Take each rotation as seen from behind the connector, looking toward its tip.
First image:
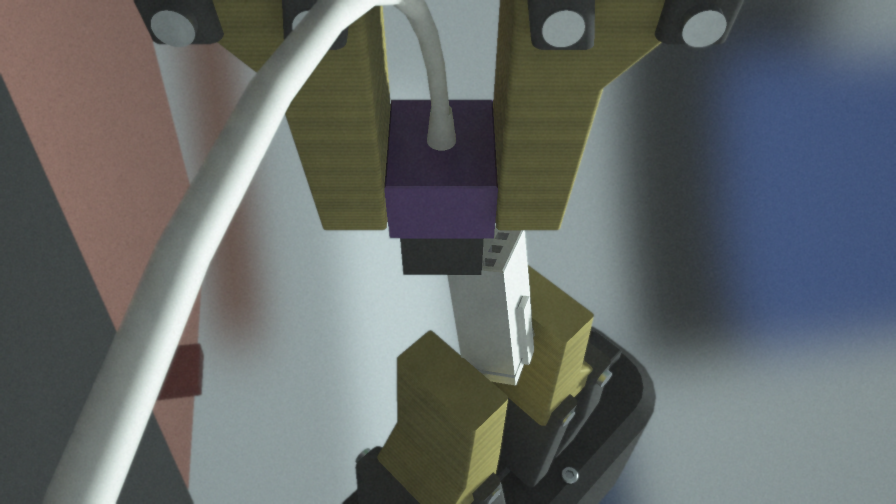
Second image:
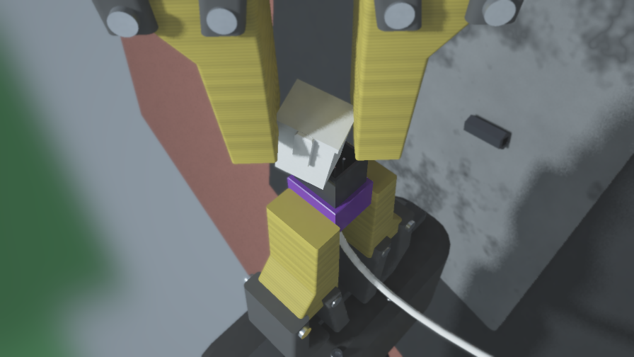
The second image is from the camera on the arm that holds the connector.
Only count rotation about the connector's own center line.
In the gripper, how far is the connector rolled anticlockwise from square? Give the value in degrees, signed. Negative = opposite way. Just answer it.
-27.2

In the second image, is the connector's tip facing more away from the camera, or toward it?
Away
